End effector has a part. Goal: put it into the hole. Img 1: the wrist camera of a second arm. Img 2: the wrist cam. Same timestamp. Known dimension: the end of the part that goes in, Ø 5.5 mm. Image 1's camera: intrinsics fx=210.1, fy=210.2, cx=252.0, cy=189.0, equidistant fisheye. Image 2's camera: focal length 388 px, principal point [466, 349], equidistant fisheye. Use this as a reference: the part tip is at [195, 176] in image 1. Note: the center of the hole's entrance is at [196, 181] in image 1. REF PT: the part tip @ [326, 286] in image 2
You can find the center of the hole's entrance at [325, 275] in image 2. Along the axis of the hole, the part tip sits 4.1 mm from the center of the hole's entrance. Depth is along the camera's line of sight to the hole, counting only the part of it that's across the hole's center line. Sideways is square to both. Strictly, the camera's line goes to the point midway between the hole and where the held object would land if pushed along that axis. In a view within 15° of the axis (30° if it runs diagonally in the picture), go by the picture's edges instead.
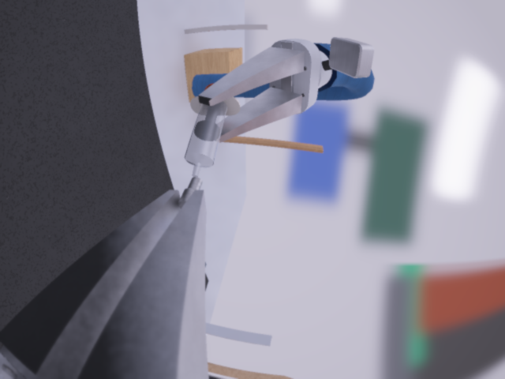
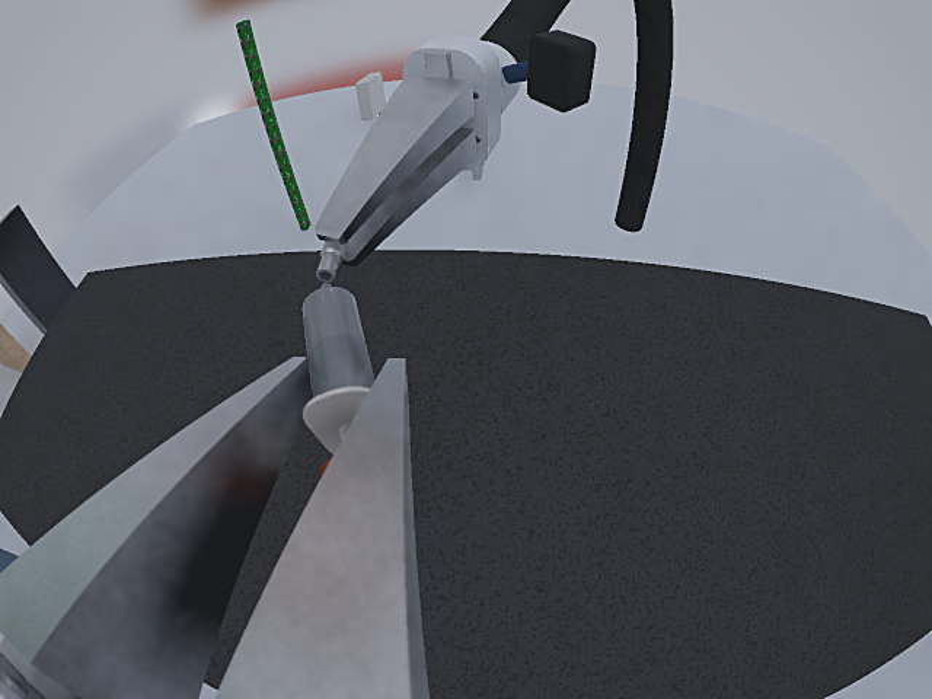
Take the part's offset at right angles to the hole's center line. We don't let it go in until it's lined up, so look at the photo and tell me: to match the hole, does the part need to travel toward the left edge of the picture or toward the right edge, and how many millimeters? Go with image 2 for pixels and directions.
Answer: Toward the left edge, 1.9 mm

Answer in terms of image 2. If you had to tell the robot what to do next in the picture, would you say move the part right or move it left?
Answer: I'd say move it left.

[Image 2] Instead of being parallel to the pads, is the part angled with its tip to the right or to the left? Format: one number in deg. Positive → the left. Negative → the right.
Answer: 20

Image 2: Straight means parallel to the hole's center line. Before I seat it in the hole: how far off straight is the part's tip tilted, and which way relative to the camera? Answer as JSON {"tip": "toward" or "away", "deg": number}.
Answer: {"tip": "away", "deg": 11}

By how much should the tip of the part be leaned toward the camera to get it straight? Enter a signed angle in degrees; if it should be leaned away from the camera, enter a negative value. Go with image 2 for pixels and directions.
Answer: 11°

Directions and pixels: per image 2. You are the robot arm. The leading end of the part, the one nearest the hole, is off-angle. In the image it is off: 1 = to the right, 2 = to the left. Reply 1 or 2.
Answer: 2

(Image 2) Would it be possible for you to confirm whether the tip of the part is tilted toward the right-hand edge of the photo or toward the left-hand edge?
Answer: It is tilted toward the left-hand edge.
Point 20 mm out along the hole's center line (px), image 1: [204, 162]
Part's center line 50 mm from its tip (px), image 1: [209, 121]
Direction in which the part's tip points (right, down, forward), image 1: [-0.12, 0.93, -0.36]
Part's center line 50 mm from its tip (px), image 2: [342, 380]
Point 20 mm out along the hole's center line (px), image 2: [313, 310]
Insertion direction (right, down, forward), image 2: [0.01, -0.82, 0.57]
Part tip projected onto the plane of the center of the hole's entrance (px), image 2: [328, 280]
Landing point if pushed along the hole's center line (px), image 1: [193, 180]
